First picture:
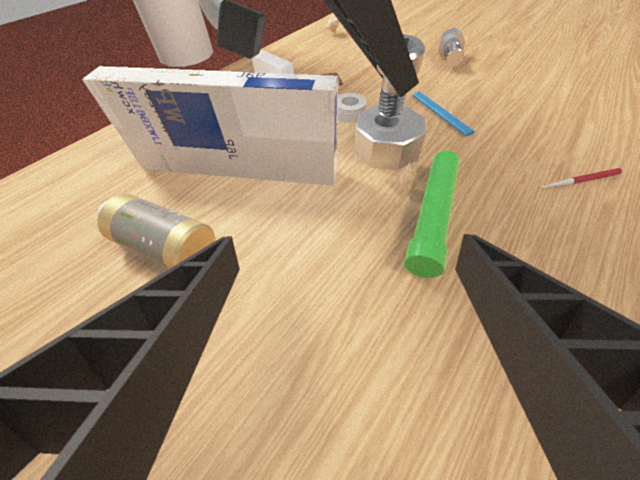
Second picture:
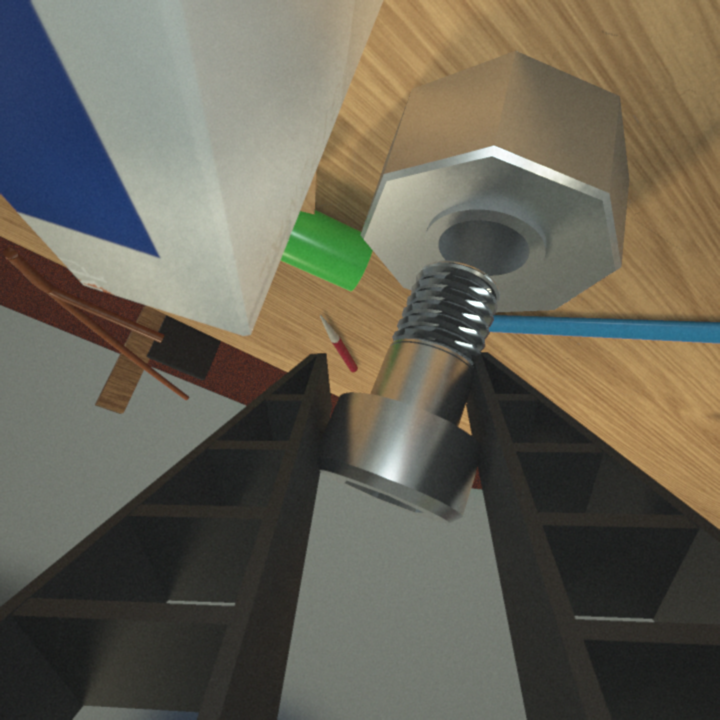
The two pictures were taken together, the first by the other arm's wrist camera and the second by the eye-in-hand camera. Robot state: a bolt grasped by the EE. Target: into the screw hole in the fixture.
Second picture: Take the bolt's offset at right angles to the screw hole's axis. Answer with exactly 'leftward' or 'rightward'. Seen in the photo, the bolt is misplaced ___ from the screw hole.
leftward

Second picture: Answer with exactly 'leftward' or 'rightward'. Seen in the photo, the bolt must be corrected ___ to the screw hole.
rightward

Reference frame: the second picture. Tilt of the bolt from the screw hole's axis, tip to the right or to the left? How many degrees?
Right, 6°
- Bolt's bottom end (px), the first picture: [389, 110]
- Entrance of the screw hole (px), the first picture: [386, 120]
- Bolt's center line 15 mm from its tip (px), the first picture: [393, 93]
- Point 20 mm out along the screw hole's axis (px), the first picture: [390, 97]
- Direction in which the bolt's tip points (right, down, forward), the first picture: [0.03, 0.51, 0.86]
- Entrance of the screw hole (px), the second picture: [482, 250]
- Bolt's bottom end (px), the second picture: [458, 285]
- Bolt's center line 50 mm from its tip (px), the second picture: [383, 494]
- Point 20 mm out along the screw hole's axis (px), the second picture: [466, 323]
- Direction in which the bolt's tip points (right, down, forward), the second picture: [0.37, -0.87, 0.32]
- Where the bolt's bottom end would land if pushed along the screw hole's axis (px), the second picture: [467, 247]
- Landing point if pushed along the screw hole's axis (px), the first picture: [387, 122]

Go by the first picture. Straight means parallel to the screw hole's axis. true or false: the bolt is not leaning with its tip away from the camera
false

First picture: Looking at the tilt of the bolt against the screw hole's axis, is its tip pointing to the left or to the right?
Left

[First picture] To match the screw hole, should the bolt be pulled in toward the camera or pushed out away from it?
Pushed out
